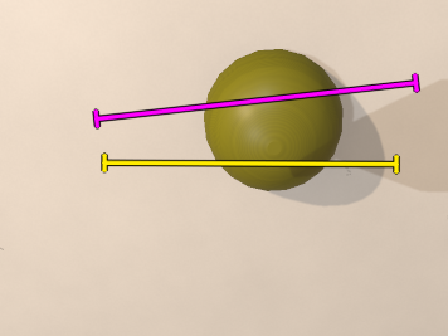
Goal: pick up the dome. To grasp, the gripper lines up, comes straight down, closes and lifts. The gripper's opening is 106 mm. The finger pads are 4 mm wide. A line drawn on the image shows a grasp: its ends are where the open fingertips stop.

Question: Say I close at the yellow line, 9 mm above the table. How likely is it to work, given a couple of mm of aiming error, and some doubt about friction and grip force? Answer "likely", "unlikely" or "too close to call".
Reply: unlikely
